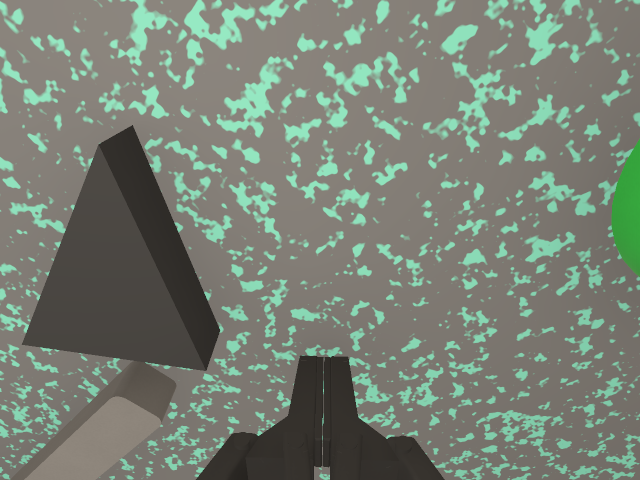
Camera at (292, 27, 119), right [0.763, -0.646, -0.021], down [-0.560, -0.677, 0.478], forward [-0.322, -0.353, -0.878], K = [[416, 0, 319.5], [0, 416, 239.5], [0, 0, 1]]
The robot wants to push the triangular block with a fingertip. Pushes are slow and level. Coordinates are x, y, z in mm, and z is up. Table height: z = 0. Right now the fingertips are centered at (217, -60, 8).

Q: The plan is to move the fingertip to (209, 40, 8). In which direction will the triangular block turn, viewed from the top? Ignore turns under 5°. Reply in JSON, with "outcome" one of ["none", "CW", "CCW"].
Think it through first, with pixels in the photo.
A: The push goes from (323, 369) to (77, 185).
In the photo, it goes mostly left.
The center of mass is at (125, 280).
The push's line passes above the center of mass.
Pushing left, above the center of mass, turns it counterclockwise.
Answer: {"outcome": "CCW"}

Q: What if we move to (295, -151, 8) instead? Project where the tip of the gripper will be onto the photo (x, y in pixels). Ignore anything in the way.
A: (633, 411)
